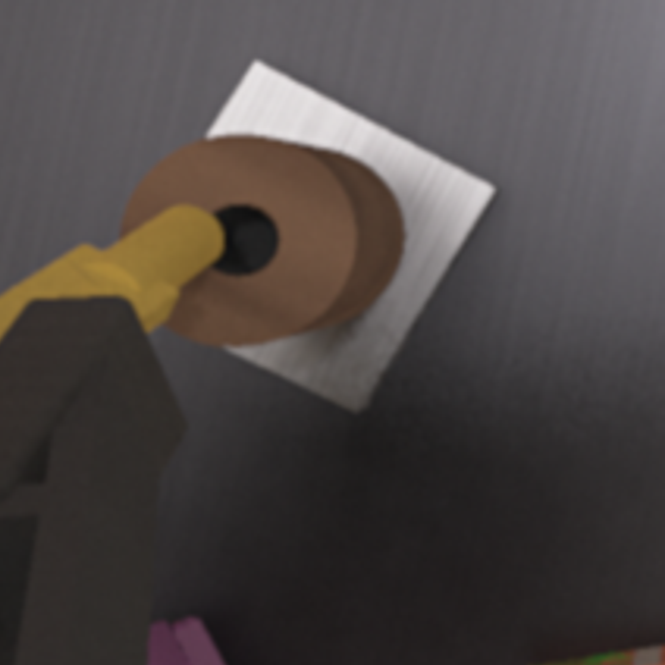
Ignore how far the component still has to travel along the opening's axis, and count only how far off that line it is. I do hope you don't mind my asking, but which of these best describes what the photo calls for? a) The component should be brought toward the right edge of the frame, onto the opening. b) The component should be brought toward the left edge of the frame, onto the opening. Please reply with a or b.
a
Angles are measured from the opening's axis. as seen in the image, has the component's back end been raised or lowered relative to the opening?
it's been lowered.
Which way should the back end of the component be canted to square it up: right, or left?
It should be canted right.
